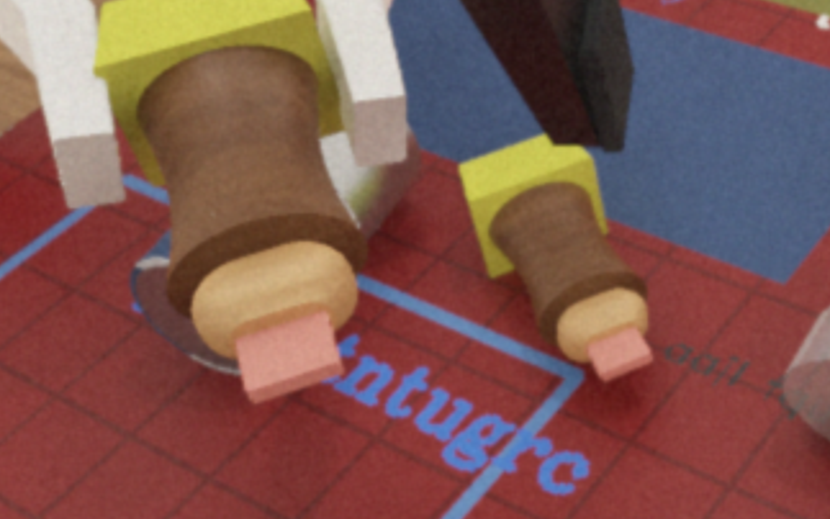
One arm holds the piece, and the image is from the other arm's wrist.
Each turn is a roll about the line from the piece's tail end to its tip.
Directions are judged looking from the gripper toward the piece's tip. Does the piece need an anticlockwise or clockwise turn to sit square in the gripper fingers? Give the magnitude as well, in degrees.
Anticlockwise, 12°
